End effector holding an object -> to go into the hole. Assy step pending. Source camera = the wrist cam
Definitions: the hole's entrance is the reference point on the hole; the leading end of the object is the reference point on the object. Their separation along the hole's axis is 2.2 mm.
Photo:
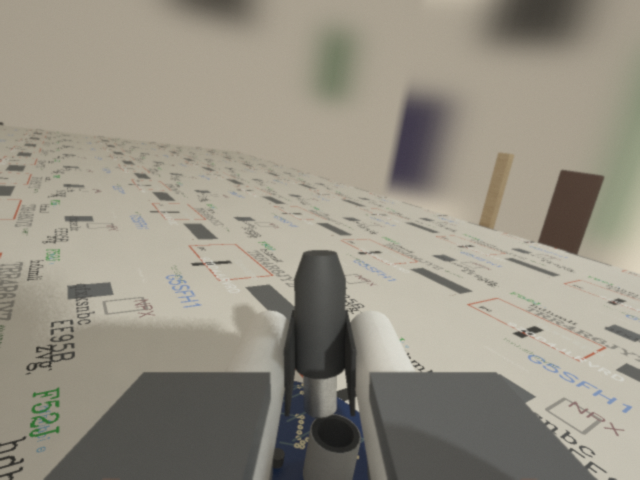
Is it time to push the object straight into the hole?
No. Tilt the object's back end 9° to the right and 5° toward the viewer, pivoting on its tip. Move the object 0.0054 m to the right and 0.0040 m toward the viewer. Then push it straight in.
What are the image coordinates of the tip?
[320, 411]
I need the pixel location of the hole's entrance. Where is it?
[335, 432]
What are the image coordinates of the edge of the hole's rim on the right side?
[353, 437]
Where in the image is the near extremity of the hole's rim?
[333, 447]
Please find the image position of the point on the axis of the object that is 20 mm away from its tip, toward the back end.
[320, 346]
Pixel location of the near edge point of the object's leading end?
[318, 418]
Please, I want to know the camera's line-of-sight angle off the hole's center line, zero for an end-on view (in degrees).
48°
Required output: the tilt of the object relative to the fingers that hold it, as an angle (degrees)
90°
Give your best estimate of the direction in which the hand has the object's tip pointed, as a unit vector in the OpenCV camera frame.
[0.00, 0.99, 0.15]
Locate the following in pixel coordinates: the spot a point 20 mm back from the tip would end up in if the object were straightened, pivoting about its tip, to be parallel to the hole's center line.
[330, 350]
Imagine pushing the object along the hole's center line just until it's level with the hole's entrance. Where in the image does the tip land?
[318, 417]
